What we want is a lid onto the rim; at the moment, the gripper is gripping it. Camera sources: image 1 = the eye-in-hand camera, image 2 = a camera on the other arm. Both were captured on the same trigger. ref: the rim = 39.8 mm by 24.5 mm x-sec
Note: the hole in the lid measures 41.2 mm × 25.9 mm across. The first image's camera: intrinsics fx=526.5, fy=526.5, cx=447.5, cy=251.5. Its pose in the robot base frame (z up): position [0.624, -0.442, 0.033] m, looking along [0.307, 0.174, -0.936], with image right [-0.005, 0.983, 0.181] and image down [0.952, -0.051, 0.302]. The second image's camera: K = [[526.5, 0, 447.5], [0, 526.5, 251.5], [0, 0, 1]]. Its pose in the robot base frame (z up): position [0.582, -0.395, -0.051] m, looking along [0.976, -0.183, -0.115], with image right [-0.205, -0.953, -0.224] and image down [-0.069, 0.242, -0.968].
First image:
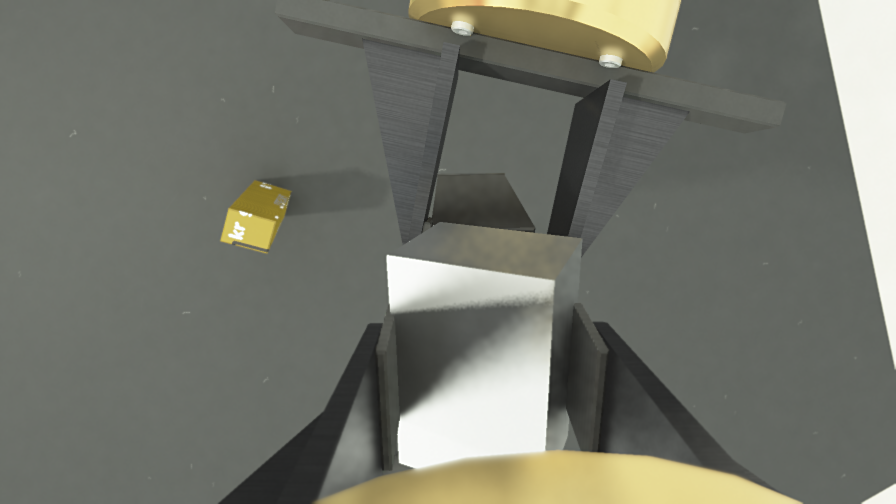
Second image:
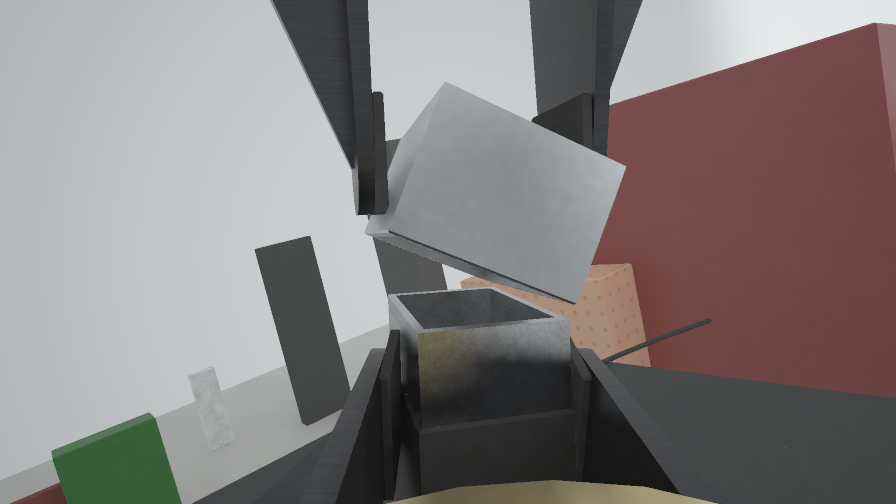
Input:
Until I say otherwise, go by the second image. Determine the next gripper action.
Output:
Tilt the lid's back end 23° left and 8° toward the camera, pivoting on its leading end. Shift the lid 2 mm right and 5 mm away from the camera. Then slide it straight on.

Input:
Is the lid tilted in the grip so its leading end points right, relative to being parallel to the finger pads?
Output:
no
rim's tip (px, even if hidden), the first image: (485, 331)
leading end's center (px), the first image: (505, 329)
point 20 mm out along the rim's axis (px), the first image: (492, 378)
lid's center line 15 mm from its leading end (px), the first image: (479, 365)
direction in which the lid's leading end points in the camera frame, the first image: [0.41, -0.32, 0.85]
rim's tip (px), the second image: (463, 304)
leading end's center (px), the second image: (449, 262)
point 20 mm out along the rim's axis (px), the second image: (459, 199)
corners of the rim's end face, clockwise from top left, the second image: (387, 294), (493, 286), (569, 319), (417, 333)
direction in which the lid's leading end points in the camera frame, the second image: [-0.35, 0.93, -0.05]
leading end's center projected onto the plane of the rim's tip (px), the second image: (451, 310)
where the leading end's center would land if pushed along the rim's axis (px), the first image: (501, 312)
